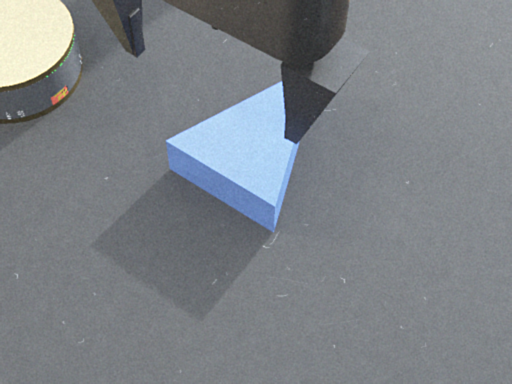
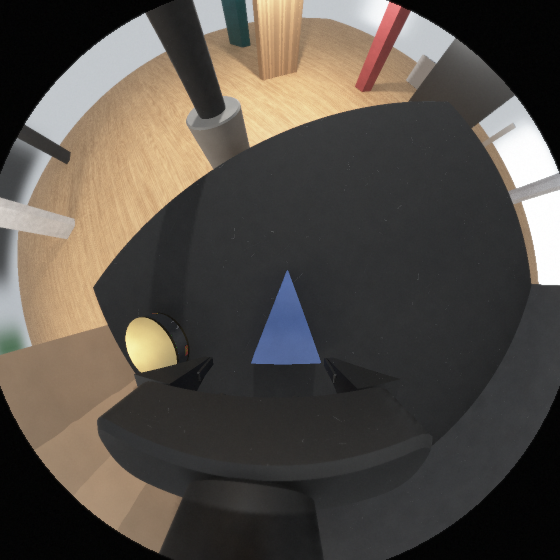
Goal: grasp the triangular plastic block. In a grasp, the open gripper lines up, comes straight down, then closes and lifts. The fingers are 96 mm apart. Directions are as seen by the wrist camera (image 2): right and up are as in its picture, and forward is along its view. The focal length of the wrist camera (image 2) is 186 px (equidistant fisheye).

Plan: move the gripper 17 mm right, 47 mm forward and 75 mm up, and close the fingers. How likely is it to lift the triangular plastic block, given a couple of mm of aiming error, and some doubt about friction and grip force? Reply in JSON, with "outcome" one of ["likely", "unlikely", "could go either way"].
{"outcome": "could go either way"}
